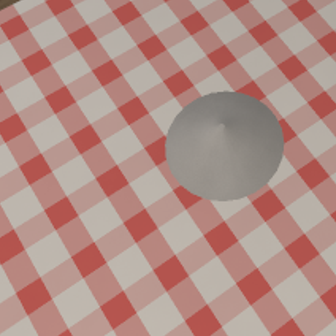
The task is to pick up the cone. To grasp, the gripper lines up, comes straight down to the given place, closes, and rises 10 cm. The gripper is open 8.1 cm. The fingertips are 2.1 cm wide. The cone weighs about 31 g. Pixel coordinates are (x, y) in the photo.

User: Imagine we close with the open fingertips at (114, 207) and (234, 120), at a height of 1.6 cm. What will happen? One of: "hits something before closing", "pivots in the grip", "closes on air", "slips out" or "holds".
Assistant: hits something before closing
